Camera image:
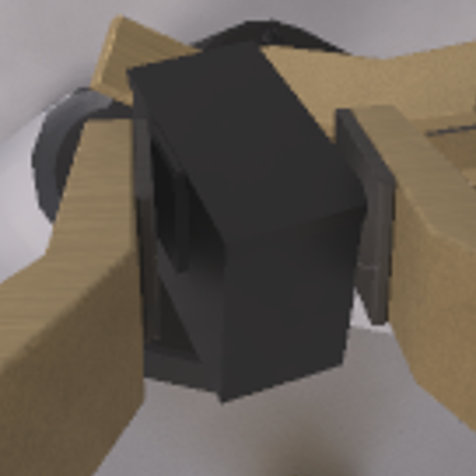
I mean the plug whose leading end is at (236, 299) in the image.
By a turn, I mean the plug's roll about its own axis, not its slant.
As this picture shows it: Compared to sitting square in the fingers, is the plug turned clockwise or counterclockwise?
counterclockwise
